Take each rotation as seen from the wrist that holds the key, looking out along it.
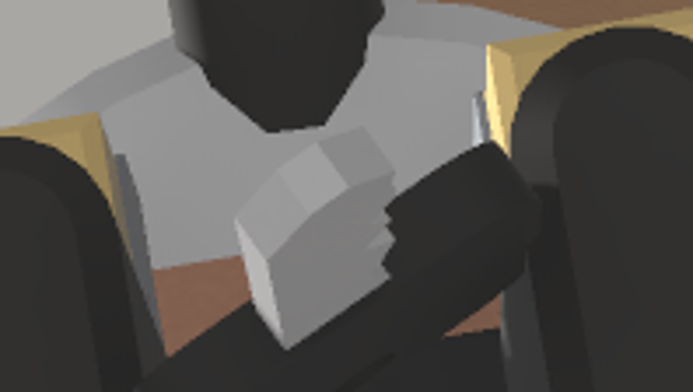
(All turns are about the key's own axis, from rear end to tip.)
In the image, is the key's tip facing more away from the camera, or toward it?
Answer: Toward
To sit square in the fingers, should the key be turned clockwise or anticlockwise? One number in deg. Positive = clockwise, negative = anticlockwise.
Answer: -26
